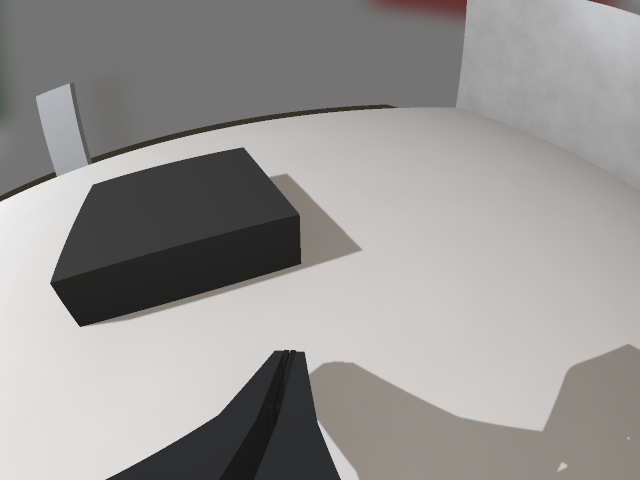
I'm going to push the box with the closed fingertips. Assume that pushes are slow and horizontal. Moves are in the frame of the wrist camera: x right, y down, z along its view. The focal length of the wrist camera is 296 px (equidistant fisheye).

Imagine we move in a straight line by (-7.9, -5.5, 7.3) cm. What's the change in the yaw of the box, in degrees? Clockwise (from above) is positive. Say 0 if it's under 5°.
0

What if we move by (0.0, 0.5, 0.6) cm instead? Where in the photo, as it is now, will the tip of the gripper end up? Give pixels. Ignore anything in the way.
(292, 371)

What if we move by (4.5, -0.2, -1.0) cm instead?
(424, 368)
